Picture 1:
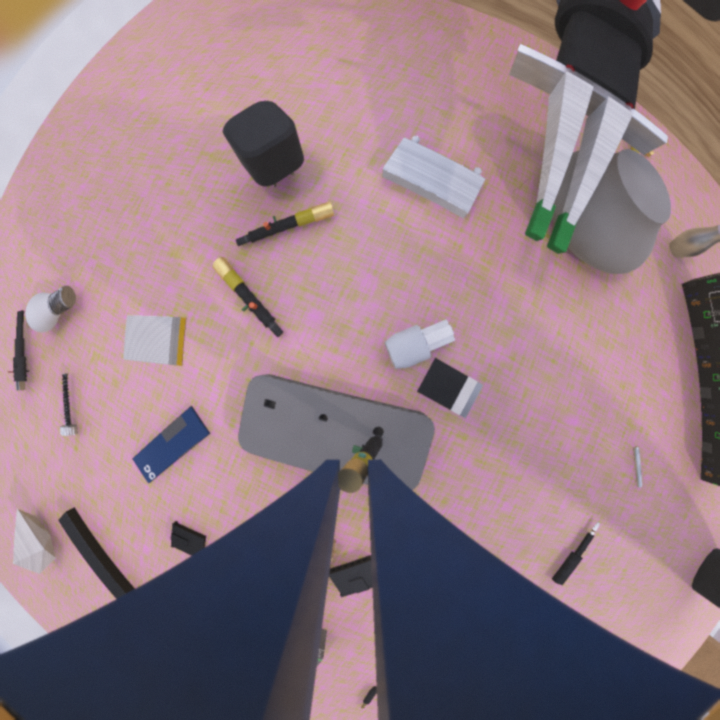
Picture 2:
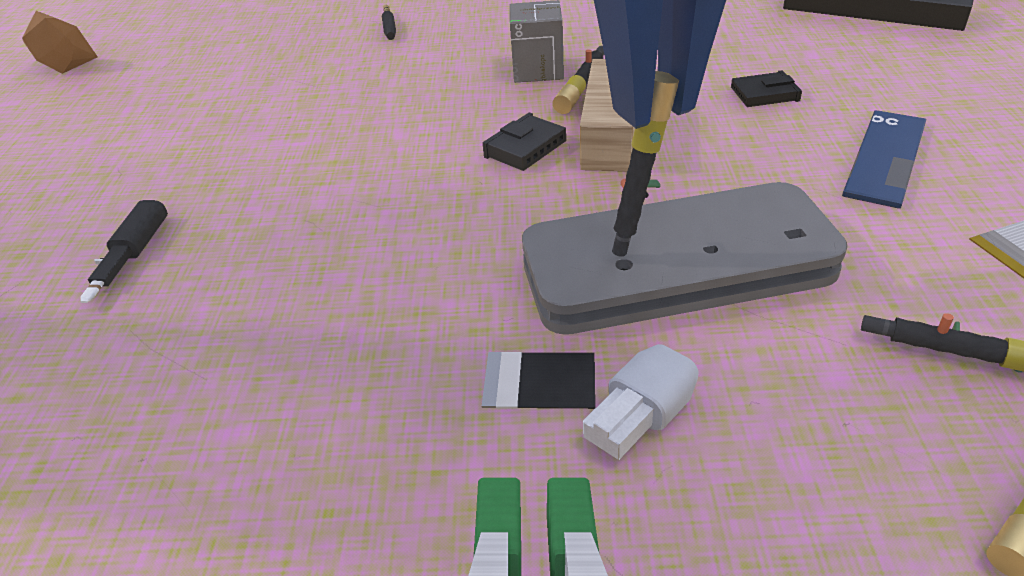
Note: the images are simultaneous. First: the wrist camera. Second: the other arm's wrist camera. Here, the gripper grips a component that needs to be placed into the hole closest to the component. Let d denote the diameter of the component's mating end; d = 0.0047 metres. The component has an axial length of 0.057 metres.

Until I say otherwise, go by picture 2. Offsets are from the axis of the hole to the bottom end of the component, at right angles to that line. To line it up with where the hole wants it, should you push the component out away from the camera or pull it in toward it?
Pull in

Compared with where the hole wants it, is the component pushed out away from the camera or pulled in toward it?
Pushed out

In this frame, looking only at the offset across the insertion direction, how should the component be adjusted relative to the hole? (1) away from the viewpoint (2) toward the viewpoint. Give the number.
2

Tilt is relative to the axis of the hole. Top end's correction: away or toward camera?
toward

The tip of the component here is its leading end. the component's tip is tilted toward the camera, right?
yes

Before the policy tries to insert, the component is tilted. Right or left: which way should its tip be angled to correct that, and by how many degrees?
Right, 10 degrees

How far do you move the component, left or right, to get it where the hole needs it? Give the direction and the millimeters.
2 mm right

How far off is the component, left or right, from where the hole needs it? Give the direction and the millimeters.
2 mm left

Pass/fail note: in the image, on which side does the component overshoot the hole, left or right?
Left
